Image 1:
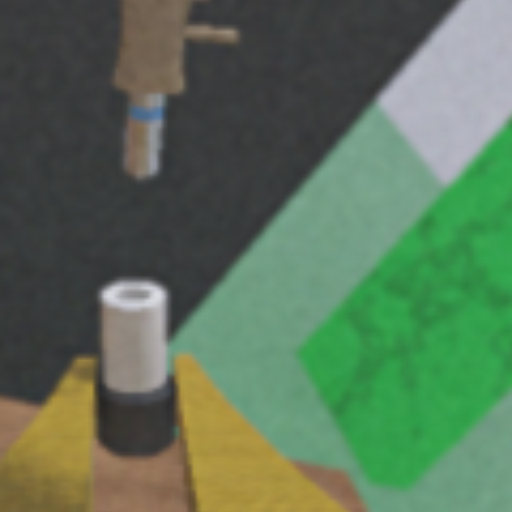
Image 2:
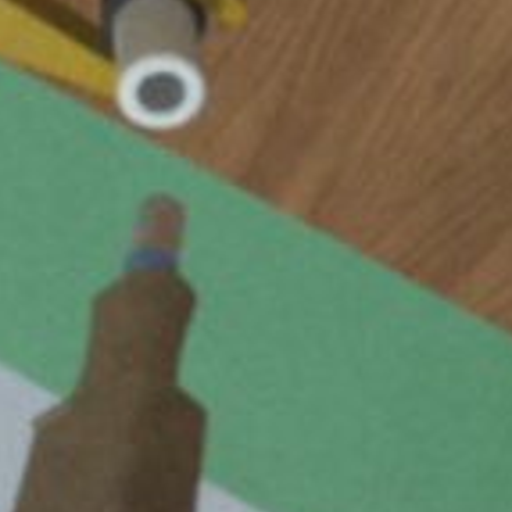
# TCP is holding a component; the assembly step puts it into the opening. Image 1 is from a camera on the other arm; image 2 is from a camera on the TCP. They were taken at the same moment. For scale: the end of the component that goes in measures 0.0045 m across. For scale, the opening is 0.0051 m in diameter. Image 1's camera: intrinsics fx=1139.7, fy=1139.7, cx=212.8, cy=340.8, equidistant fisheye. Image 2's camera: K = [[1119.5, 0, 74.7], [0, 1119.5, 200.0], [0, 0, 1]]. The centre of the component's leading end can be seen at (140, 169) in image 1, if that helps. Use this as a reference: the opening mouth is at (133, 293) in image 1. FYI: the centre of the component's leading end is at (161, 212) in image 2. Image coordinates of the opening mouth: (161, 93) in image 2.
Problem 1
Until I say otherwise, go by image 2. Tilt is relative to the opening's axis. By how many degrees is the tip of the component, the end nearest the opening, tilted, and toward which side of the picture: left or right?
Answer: 10° to the right

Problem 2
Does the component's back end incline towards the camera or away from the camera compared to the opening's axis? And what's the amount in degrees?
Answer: towards, 3°

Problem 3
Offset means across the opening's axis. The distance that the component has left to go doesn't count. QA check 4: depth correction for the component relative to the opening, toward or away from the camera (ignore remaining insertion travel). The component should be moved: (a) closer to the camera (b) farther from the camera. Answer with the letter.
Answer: a

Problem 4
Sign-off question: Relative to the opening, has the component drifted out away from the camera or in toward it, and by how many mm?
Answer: Out away from the camera, 0.7 mm

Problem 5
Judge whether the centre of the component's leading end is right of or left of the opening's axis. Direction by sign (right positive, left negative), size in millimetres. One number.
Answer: -1.2

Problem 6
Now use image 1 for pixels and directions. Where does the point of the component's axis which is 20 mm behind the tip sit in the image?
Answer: (153, 28)

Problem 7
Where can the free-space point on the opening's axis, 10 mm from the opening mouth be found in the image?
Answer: (131, 226)

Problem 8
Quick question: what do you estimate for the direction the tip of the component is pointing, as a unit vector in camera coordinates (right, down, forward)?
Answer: [-0.11, 0.82, 0.56]

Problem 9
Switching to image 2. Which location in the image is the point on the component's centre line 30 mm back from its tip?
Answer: (108, 476)

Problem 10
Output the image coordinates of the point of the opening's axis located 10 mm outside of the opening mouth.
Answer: (168, 151)

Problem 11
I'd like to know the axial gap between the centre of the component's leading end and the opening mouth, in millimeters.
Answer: 18.1 mm

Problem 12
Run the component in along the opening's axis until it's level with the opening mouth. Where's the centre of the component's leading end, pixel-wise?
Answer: (150, 100)

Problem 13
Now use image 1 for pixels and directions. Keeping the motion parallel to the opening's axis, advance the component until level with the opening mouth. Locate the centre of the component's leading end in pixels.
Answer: (142, 294)

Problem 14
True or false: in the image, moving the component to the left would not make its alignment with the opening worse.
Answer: True
